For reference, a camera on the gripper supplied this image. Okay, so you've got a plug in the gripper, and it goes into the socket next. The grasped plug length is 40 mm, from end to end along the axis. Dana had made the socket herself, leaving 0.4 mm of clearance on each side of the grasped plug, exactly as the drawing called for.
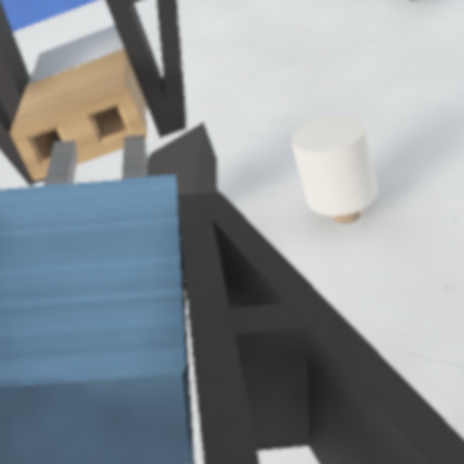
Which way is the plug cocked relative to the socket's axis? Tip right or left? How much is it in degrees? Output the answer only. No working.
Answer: 1 degree right

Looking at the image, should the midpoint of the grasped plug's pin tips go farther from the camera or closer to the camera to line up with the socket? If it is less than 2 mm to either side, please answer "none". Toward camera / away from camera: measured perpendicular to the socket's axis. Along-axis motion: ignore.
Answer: none

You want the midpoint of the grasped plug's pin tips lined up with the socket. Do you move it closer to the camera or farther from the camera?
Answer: Farther

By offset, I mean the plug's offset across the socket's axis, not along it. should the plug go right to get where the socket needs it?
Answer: no

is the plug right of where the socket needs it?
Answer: yes

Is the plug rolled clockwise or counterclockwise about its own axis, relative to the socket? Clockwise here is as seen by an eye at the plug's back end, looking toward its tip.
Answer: Clockwise

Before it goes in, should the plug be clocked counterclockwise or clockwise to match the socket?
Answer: counterclockwise

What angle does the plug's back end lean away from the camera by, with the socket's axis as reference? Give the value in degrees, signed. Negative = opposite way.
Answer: 3
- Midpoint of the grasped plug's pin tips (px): [100, 147]
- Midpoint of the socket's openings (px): [79, 135]
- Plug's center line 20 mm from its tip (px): [87, 252]
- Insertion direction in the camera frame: [-0.03, -0.35, 0.94]
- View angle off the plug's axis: 29 degrees
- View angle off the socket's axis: 24 degrees
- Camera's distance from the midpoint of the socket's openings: 9.6 cm
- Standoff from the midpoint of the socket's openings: 6 mm
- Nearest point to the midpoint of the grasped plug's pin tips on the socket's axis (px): [76, 157]
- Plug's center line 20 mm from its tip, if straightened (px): [92, 241]
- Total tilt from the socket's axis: 4 degrees
